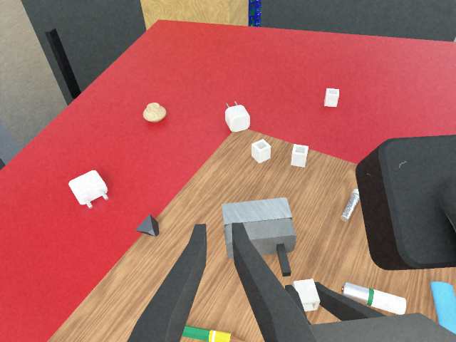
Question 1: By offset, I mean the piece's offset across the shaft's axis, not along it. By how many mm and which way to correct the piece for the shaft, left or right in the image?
10.4 mm left
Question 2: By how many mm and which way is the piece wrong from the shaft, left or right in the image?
10.4 mm right
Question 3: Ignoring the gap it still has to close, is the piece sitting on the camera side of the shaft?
No
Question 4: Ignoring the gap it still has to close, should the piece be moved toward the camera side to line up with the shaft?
Yes
